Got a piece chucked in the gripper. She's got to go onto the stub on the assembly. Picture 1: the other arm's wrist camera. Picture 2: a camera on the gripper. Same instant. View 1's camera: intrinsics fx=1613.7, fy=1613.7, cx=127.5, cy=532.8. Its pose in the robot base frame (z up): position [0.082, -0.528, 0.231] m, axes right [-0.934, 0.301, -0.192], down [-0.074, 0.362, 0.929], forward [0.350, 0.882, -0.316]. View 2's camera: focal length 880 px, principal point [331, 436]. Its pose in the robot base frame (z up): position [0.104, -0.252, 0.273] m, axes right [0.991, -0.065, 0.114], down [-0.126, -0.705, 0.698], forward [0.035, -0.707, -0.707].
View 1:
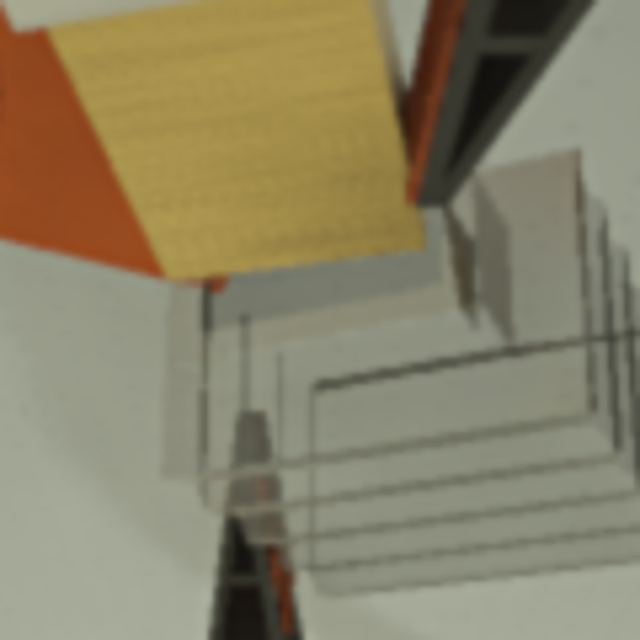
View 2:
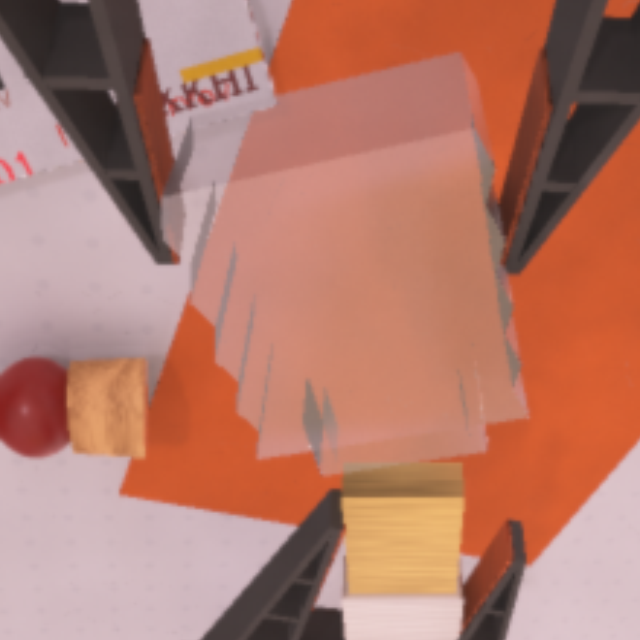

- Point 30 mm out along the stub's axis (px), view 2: [402, 380]
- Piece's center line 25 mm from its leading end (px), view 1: [396, 357]
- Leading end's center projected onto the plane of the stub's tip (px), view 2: [401, 469]
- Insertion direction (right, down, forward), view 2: [0.06, 0.66, 0.75]
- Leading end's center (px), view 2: [402, 434]
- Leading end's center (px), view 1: [317, 263]
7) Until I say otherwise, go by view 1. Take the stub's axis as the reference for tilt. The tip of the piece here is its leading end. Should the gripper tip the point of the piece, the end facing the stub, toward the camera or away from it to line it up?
Away from it
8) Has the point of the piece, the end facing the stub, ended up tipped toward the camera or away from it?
Toward the camera
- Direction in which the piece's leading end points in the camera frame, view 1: [-0.47, -0.31, -0.82]
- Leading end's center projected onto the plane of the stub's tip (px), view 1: [296, 200]
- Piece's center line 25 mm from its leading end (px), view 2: [376, 339]
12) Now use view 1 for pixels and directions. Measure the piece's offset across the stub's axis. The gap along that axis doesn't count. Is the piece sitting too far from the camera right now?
Yes
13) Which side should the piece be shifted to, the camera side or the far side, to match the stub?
The camera side, 2.9 mm.
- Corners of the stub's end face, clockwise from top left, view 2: [343, 463], [462, 462], [464, 497], [341, 497]
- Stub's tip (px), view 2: [402, 480]
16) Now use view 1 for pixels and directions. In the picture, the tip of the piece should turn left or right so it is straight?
right
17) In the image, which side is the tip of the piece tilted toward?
Left
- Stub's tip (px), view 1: [294, 225]
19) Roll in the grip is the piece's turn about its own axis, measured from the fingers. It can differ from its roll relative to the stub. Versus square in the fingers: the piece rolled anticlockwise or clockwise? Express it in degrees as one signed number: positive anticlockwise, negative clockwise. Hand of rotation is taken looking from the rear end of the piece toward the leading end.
-1.1
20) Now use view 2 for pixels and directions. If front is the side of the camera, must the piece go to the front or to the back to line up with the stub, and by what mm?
To the front, 3.0 mm.
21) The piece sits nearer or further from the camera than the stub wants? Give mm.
Further, 3.0 mm.
